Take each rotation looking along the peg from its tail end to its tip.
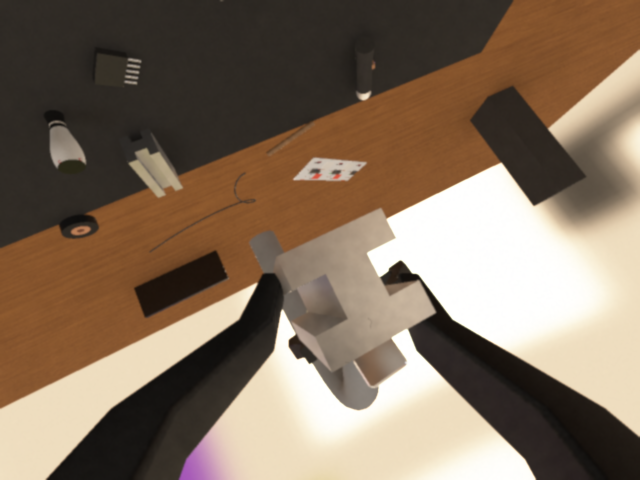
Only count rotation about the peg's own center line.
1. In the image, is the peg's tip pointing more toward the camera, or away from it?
away
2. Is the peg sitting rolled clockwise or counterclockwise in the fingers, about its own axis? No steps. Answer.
counterclockwise
